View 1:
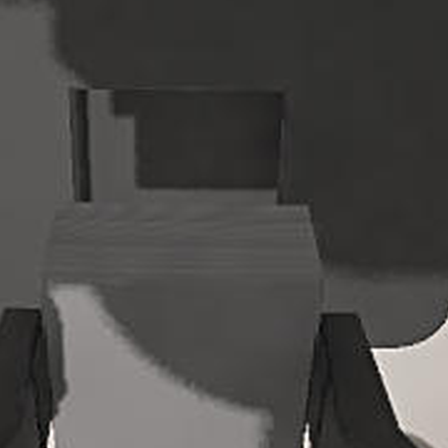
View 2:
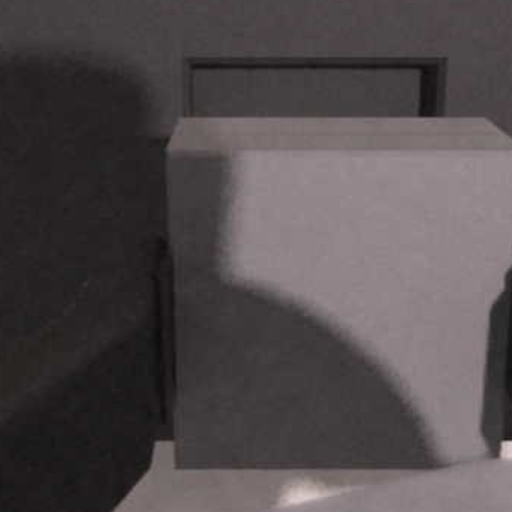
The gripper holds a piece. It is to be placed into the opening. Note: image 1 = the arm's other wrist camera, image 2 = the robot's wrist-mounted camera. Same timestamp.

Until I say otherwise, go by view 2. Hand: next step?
It's lined up and straight, so guide it straight in.

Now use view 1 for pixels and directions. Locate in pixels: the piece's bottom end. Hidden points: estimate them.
(180, 303)

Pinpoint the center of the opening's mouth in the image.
(181, 186)

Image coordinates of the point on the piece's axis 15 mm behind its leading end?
(180, 356)

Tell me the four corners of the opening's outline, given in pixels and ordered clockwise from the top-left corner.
(74, 91), (289, 94), (276, 271), (83, 269)

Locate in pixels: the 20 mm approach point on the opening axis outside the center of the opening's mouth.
(180, 235)

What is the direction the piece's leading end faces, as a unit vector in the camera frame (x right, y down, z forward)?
[0.01, -0.40, 0.91]

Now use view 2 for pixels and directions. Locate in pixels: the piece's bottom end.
(327, 261)

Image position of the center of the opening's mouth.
(311, 186)

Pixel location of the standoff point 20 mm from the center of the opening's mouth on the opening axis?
(319, 215)

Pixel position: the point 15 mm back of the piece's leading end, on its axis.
(336, 297)

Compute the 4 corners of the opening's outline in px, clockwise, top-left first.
(188, 64), (439, 64), (425, 299), (193, 299)

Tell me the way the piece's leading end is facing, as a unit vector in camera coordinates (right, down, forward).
[0.00, -0.31, 0.95]

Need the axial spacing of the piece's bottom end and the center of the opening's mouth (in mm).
43.4

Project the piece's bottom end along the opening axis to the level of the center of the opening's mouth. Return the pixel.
(310, 188)

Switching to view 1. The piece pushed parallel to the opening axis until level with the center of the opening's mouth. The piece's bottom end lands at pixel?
(182, 185)
